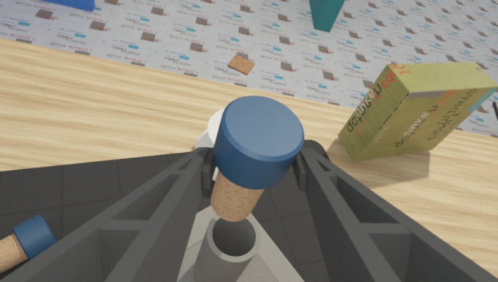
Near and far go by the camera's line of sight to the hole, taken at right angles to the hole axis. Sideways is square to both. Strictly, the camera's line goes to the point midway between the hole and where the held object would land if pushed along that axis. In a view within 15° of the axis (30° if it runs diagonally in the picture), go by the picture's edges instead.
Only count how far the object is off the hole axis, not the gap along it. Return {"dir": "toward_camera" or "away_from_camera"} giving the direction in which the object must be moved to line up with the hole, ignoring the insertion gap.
{"dir": "toward_camera"}
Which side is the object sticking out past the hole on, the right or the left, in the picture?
left
